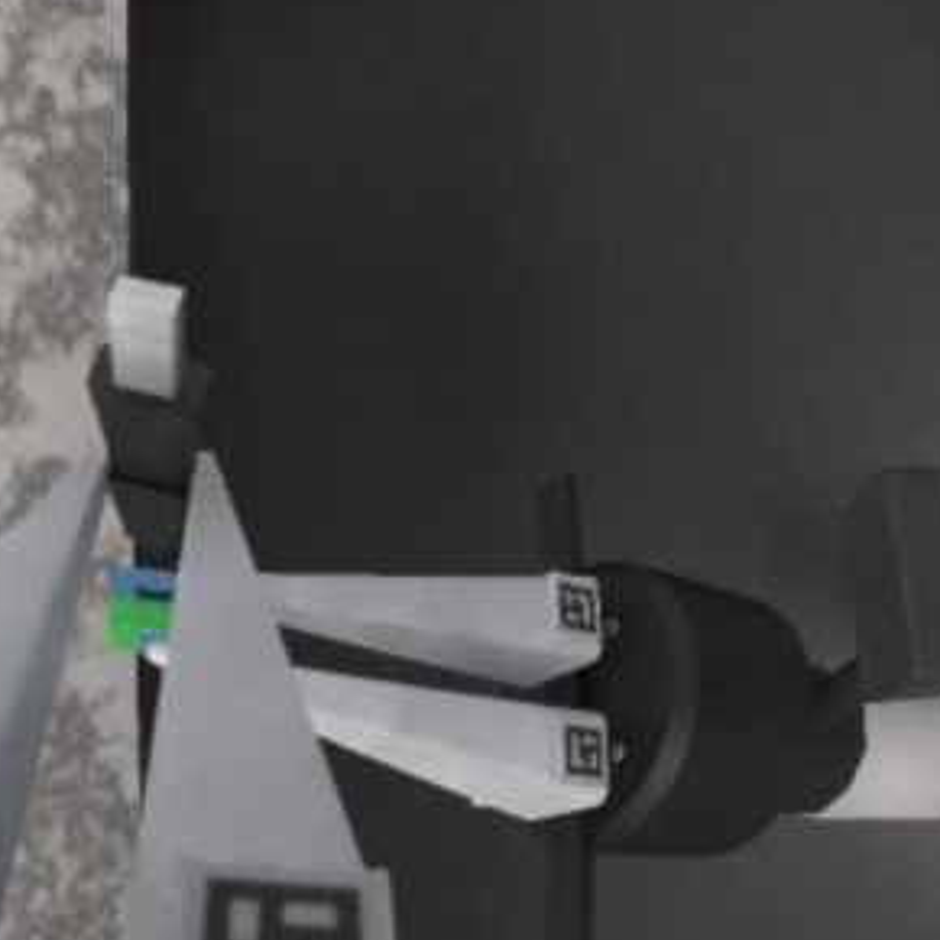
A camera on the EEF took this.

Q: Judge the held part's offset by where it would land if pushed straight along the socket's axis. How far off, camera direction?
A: 4.1 mm too far from the camera.
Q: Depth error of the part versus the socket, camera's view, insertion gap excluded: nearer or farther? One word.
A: farther
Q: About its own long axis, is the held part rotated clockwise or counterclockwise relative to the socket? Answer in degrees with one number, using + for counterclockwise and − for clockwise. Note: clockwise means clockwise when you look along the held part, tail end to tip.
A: -10
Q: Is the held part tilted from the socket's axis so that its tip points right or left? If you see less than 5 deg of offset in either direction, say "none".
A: none
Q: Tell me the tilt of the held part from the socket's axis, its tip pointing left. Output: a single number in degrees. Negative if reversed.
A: -1
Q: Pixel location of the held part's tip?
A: [156, 551]
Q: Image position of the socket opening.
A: [153, 593]
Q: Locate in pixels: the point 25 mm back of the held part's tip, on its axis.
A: [154, 494]
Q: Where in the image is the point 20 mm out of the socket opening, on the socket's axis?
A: [153, 555]
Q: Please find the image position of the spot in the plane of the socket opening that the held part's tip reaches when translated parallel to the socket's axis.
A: [156, 576]
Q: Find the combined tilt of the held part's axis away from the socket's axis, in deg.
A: 1
